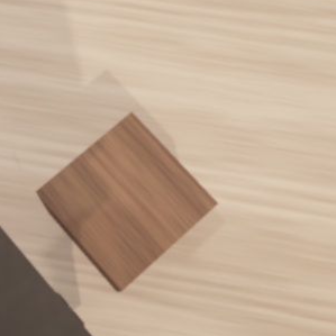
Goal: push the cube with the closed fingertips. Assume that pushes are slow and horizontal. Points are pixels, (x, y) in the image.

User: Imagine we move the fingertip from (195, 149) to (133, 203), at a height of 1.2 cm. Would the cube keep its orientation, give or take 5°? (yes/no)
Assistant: yes
